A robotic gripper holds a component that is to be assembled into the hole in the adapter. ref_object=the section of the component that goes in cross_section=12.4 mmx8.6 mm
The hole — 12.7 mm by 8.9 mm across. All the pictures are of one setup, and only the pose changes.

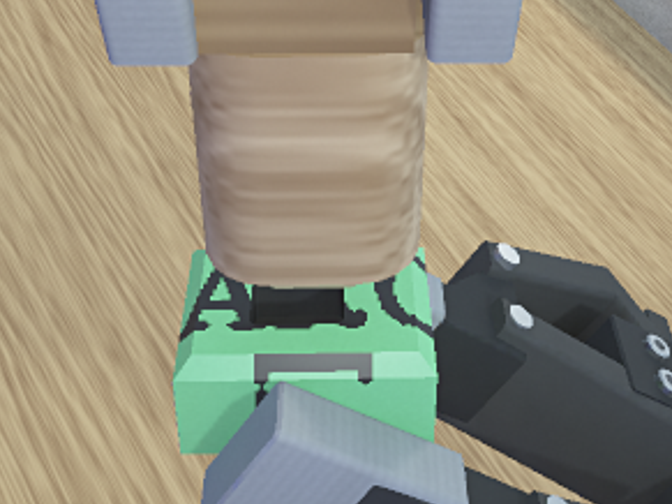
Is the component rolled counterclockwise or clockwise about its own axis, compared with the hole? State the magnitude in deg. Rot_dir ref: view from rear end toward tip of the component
0°
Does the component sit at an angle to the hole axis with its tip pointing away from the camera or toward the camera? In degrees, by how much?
Away, 3°
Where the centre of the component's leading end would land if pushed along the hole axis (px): (314, 299)
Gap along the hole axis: 6.0 mm

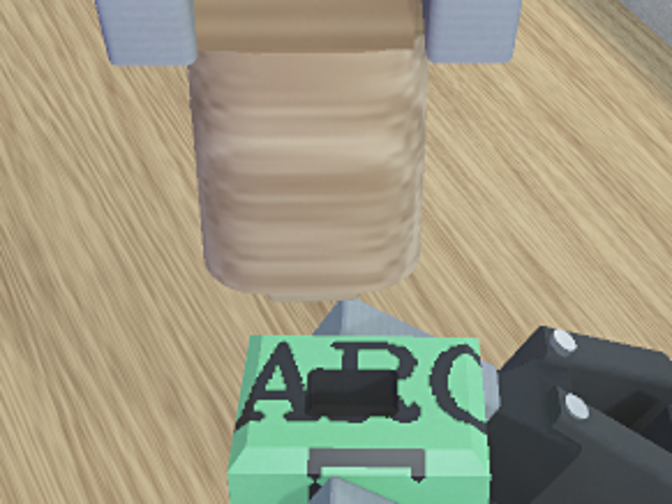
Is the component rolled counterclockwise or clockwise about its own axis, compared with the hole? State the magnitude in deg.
Counterclockwise, 3°
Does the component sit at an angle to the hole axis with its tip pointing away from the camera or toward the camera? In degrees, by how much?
Away, 2°
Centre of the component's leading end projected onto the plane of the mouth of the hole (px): (317, 376)
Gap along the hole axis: 17.3 mm

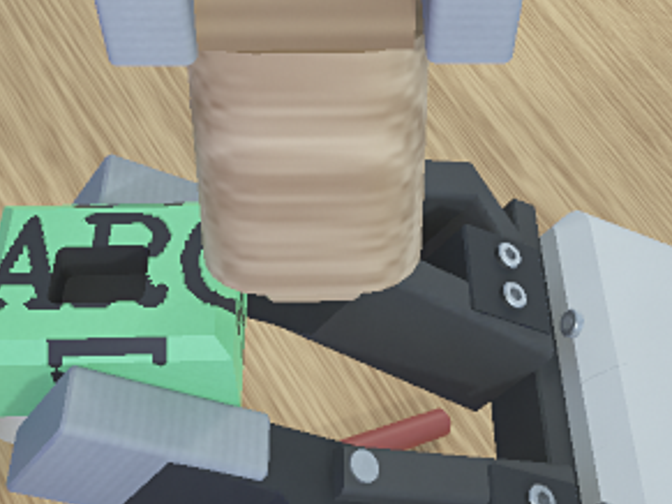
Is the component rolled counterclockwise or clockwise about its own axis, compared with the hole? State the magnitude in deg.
0°
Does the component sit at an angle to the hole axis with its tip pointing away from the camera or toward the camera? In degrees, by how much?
Toward, 14°
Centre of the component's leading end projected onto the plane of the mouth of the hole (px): (313, 285)
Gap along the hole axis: 1.5 mm

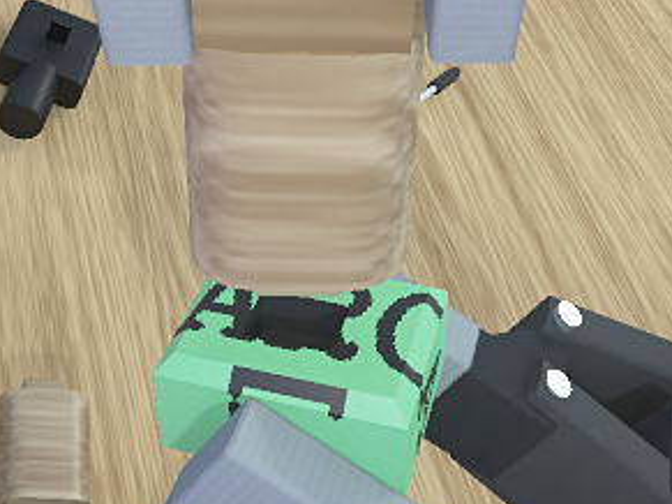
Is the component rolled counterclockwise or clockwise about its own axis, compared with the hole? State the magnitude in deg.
Counterclockwise, 16°
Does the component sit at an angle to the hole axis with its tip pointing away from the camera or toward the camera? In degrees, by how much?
Away, 1°
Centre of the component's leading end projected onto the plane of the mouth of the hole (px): (300, 309)
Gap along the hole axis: 6.4 mm
